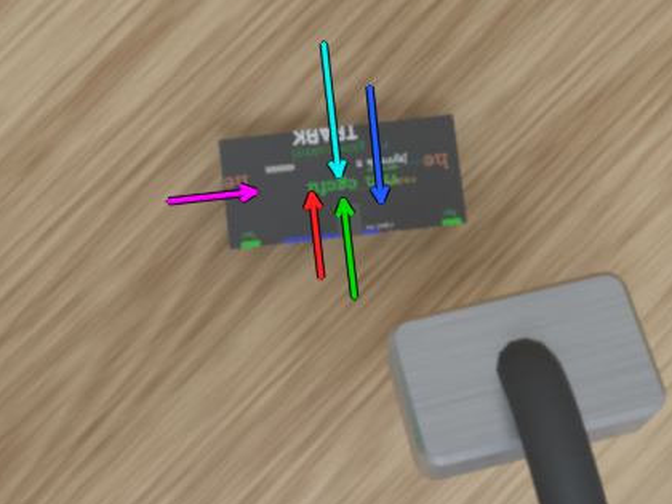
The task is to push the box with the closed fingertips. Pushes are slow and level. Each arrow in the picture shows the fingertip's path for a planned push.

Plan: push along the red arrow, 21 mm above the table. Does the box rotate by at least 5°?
Yes
